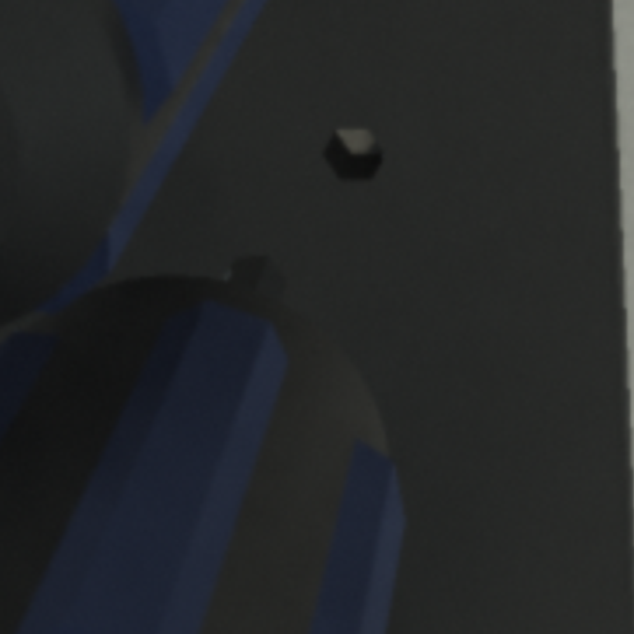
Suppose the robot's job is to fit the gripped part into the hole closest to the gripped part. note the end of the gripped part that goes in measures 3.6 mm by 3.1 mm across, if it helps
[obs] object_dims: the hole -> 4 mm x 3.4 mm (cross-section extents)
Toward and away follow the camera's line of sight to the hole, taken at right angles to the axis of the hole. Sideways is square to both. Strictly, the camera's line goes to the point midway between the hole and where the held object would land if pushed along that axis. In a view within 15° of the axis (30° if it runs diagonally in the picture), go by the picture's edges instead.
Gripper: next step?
Swing the gripped part's tail end 14° away from the viewer, pivoting on its leading end. Shift the gripped part 2.0 mm to the right and 1.8 mm away from the viewer. Then guide it straight in.

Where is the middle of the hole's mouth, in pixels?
(353, 155)

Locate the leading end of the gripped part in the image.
(254, 282)

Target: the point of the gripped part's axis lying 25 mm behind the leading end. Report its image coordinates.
(199, 421)

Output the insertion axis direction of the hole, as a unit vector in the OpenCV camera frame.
[0.03, -0.39, 0.92]

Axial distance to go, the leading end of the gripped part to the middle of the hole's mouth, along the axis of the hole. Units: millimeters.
21.9 mm

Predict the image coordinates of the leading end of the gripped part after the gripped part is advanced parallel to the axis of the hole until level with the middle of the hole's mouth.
(334, 117)
